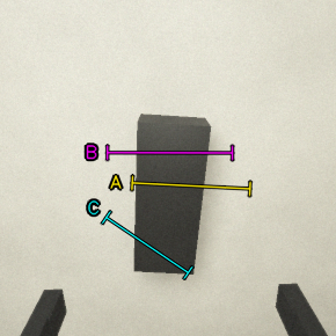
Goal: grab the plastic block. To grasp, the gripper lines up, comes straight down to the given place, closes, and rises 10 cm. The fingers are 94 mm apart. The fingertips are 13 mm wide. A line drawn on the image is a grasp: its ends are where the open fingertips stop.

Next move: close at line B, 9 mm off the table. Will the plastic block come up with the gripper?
Yes.
